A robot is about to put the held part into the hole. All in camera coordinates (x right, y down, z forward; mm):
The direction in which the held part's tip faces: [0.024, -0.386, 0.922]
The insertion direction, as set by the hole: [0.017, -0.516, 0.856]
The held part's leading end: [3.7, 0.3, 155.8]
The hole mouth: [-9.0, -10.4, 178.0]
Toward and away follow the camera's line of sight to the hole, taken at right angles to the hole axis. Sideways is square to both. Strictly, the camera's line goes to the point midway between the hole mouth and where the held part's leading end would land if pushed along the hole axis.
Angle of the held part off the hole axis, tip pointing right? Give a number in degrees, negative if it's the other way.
1
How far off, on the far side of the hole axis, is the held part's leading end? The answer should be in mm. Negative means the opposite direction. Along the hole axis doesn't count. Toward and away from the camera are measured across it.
-3.1
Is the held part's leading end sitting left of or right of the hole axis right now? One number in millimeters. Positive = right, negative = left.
13.0
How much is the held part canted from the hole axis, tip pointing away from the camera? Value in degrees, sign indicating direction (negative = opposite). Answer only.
8
